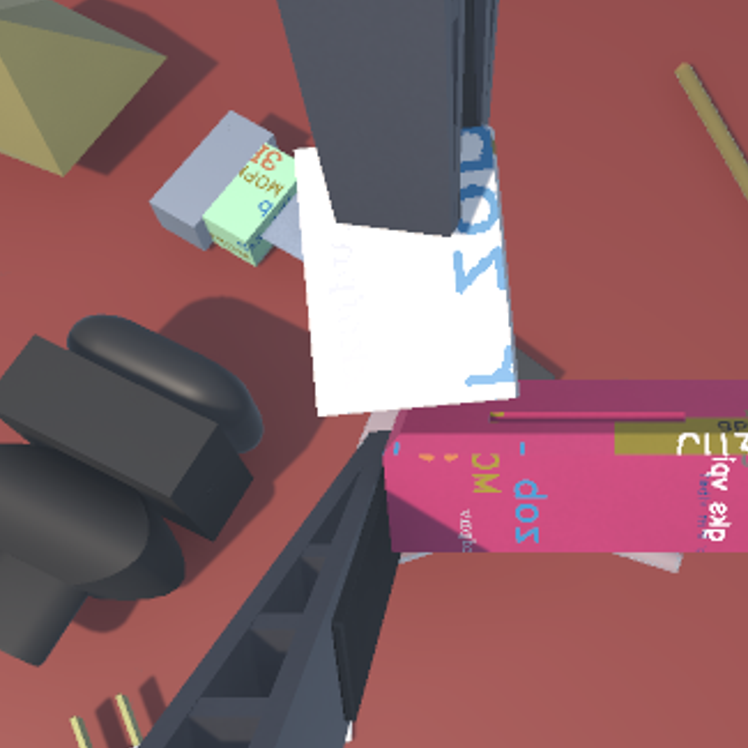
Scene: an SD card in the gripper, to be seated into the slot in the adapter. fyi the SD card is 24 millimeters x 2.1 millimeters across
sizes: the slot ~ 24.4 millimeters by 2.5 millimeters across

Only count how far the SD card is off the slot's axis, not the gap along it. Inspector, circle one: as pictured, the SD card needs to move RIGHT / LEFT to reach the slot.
Right
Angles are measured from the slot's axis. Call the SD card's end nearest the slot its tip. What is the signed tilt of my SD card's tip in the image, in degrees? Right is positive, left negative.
3.0°
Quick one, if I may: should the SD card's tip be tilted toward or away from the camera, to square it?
Away
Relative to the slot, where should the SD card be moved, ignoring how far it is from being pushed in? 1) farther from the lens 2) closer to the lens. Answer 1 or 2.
1
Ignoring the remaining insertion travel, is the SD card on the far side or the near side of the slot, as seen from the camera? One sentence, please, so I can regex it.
It is on the near side.
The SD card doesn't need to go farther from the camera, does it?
Yes, it does.
